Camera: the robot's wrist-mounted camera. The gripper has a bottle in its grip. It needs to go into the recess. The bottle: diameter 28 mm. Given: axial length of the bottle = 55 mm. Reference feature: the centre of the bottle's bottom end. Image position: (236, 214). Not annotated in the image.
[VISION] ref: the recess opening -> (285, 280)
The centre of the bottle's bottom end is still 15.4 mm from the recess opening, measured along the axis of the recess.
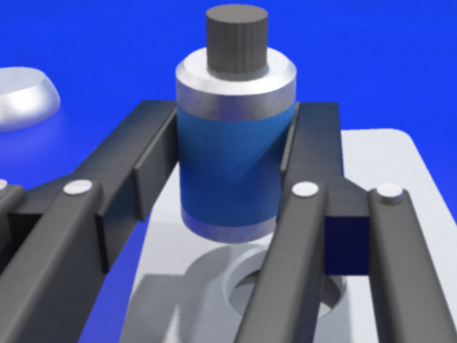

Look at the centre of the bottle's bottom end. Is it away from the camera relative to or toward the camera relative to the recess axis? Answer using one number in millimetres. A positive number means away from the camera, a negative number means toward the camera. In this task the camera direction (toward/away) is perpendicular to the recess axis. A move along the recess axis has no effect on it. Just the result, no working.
8.2
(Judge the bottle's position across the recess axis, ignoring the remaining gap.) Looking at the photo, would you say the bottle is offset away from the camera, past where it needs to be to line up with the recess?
Yes
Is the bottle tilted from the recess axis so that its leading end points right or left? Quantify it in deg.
left, 1°
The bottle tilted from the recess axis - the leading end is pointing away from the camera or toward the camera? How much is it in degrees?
away, 1°
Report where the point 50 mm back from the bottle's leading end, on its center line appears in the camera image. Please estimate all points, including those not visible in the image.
(237, 32)
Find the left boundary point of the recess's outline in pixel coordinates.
(226, 284)
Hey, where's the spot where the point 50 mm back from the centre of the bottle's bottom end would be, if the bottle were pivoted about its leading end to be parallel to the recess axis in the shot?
(231, 30)
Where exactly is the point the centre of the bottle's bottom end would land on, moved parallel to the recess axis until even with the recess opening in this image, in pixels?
(238, 262)
